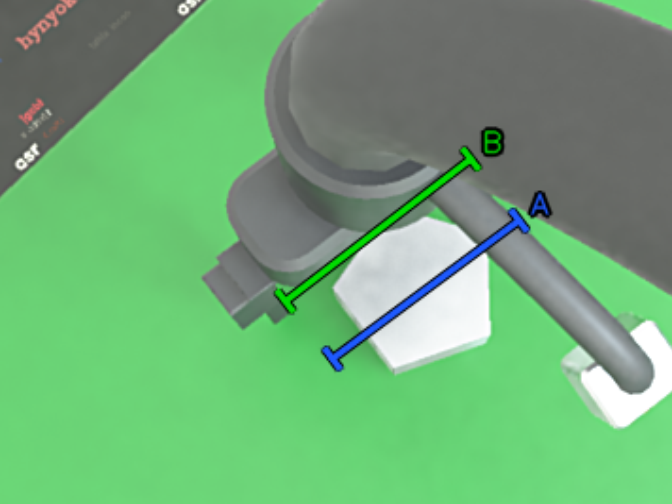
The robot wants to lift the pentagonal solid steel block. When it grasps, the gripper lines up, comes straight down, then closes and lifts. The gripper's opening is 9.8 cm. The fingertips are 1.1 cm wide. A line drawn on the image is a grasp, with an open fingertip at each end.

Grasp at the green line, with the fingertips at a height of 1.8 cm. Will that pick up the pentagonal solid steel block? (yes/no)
no
